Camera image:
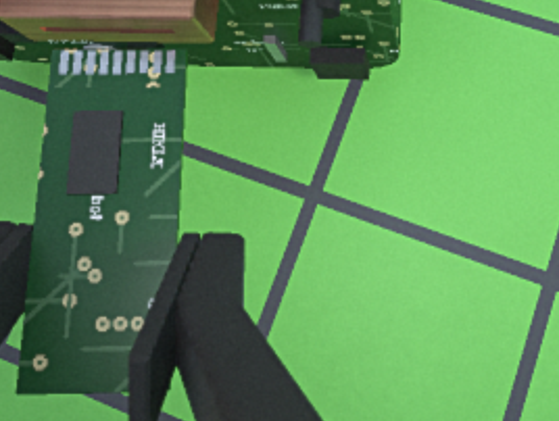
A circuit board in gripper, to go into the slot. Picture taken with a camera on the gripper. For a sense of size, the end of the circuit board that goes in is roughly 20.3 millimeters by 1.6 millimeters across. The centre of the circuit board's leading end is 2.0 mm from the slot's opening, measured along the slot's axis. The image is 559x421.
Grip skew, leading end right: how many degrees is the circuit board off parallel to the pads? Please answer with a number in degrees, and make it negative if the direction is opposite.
-3.8
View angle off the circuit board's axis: 72.7°
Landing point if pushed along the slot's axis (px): (122, 37)

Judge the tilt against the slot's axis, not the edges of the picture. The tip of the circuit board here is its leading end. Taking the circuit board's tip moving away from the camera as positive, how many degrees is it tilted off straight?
1.6°

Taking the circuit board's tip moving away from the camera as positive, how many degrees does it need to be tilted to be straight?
-1.6°
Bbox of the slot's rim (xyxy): [38, 27, 176, 33]
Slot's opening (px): (107, 30)
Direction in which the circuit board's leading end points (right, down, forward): [-0.02, -0.95, 0.31]

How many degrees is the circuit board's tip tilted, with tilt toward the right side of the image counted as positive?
-3.5°

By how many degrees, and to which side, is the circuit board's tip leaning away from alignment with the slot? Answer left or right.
3.5 degrees, left

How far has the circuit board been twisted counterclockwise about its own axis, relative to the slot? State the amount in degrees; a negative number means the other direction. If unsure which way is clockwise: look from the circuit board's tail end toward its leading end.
-7.7
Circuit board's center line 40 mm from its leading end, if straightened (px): (80, 324)
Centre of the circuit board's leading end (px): (120, 50)
